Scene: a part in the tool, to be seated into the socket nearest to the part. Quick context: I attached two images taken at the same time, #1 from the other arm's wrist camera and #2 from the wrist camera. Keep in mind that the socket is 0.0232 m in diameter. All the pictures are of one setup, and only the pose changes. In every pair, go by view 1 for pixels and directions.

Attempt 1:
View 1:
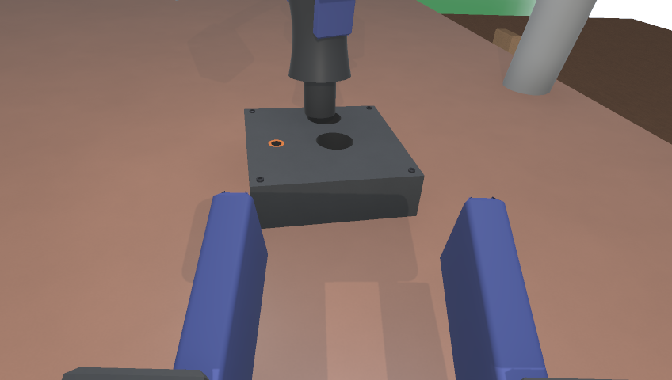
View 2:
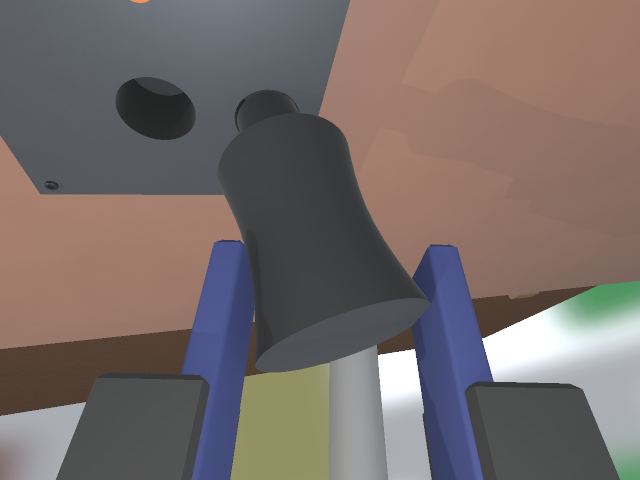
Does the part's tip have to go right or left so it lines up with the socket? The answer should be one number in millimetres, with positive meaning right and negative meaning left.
3

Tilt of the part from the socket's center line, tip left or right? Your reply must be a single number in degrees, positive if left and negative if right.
-2.2

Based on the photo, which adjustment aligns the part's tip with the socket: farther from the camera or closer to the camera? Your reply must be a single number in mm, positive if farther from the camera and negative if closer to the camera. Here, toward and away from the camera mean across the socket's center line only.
1

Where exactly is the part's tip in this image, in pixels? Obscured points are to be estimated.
(320, 113)

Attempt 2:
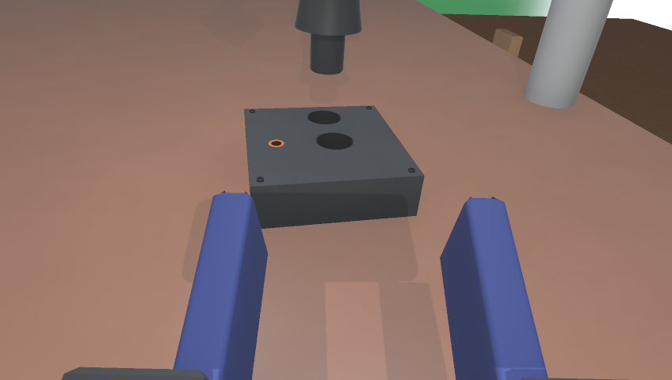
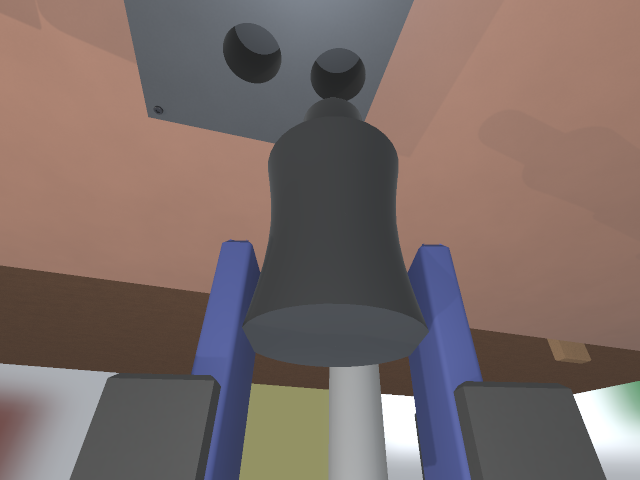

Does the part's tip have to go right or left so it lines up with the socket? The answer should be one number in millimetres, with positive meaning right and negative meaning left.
0

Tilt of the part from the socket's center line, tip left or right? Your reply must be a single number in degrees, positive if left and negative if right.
0.0

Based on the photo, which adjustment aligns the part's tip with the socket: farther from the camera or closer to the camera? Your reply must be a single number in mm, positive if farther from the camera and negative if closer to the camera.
3

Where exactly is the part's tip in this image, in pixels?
(326, 69)

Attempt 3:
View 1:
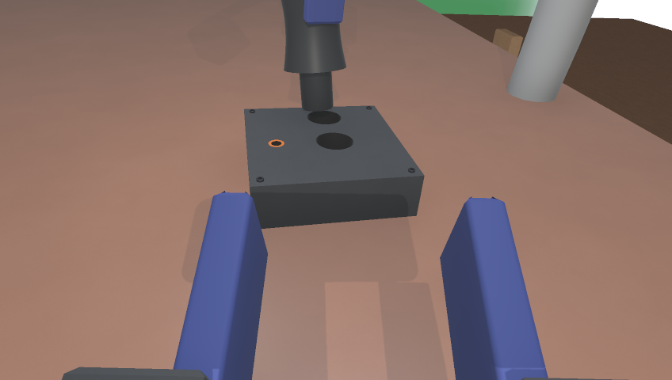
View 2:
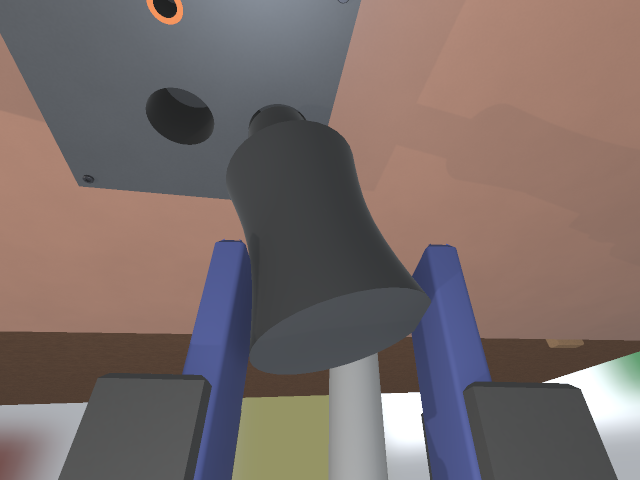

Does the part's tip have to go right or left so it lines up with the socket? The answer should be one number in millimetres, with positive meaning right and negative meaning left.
5

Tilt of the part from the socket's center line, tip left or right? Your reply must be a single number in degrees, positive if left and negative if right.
-5.6

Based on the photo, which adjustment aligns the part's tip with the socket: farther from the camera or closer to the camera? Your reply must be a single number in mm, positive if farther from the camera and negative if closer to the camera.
2

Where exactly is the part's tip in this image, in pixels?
(317, 107)
